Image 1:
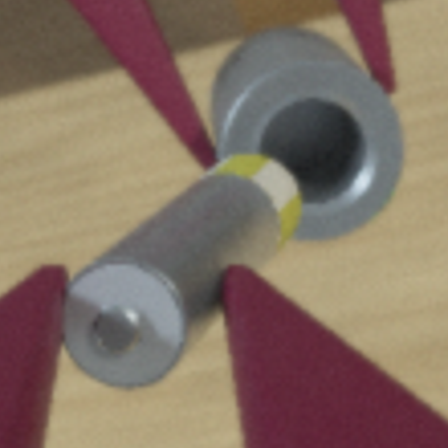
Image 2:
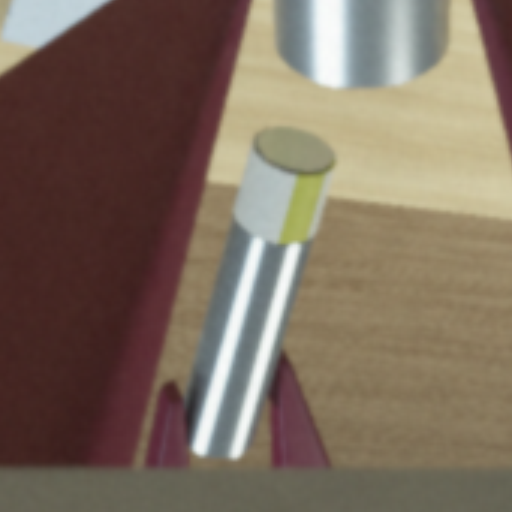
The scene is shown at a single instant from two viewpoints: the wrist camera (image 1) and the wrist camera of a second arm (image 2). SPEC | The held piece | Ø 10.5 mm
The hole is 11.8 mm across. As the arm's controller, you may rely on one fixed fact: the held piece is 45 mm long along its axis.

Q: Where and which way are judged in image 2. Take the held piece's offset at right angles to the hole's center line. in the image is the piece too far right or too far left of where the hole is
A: too far left
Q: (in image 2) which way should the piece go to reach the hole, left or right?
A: right
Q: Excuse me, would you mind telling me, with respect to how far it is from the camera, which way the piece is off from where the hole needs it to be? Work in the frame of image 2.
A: Too near the camera
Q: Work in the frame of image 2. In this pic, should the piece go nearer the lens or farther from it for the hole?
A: Farther
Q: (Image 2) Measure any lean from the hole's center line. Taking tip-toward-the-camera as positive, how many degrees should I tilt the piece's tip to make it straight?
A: 6 degrees
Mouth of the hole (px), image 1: (313, 153)
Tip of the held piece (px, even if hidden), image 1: (250, 204)
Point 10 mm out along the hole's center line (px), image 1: (322, 171)
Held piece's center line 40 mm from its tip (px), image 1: (136, 311)
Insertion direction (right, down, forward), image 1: [-0.01, -0.26, 0.96]
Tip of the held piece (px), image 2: (295, 148)
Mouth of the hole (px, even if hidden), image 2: (361, 40)
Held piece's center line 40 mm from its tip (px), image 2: (222, 405)
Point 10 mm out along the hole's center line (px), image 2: (361, 110)
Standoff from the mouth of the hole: 14.7 mm
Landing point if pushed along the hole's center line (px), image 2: (291, 44)
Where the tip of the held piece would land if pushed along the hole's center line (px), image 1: (242, 176)
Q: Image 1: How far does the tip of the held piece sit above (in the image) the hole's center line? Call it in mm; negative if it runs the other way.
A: -2.5
